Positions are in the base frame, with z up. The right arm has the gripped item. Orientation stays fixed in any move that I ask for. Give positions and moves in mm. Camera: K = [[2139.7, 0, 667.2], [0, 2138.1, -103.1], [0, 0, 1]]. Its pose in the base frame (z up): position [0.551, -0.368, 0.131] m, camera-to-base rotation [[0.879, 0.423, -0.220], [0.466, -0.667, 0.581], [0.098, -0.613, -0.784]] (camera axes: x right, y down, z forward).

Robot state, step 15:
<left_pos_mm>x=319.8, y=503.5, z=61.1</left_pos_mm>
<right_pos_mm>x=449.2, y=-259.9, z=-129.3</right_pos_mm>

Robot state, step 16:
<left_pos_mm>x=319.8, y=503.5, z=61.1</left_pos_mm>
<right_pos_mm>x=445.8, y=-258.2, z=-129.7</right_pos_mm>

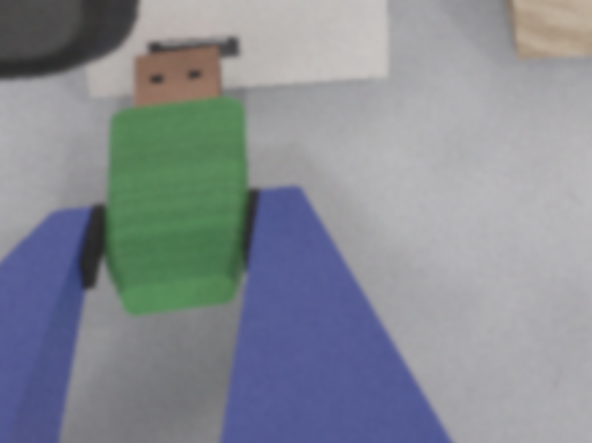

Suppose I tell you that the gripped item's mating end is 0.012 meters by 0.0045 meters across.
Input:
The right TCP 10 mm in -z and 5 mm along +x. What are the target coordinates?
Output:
x=450.8, y=-258.2, z=-139.7

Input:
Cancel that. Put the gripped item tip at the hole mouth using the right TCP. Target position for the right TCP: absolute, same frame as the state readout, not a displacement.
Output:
x=446.6, y=-255.4, z=-129.7
